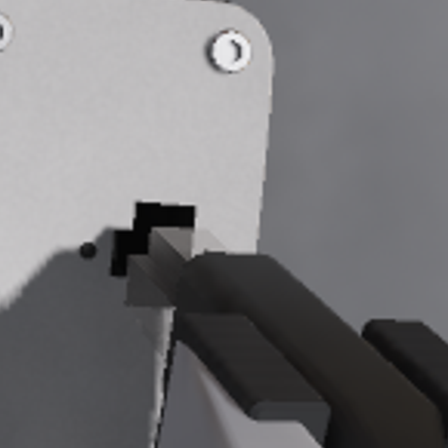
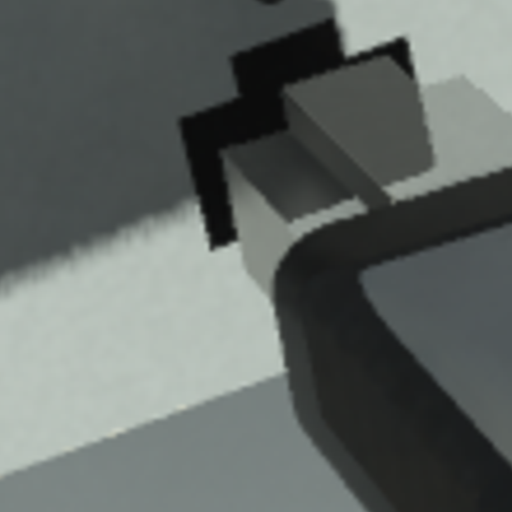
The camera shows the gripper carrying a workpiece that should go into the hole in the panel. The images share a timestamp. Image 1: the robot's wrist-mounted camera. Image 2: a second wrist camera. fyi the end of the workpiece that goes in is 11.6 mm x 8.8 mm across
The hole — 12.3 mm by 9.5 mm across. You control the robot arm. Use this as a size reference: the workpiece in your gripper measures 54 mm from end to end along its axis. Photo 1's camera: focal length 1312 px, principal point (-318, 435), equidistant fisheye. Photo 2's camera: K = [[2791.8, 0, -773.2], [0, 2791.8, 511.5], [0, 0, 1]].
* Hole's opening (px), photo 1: (160, 256)
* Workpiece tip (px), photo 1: (171, 276)
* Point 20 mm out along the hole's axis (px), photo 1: (199, 297)
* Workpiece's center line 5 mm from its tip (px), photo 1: (187, 293)
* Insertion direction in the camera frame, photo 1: [0.15, -0.34, 0.93]
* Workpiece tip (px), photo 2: (349, 171)
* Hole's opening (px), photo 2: (307, 144)
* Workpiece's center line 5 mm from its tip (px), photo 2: (387, 209)
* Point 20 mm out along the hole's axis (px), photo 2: (508, 216)
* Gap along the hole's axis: 7 mm
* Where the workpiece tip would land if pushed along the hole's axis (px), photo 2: (290, 149)
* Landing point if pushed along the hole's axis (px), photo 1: (159, 264)
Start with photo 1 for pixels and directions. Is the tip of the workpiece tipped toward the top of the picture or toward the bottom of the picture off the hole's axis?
Up
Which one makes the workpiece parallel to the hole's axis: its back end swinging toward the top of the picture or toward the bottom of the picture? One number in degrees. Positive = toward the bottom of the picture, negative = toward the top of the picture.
-7.7
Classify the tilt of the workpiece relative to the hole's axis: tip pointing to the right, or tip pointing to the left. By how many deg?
Left, 8.6°
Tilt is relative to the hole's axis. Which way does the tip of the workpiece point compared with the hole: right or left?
Left
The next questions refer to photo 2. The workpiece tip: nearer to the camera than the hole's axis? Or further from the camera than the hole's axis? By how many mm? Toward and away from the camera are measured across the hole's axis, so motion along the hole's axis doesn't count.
Nearer, 1 mm
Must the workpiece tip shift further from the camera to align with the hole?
Yes
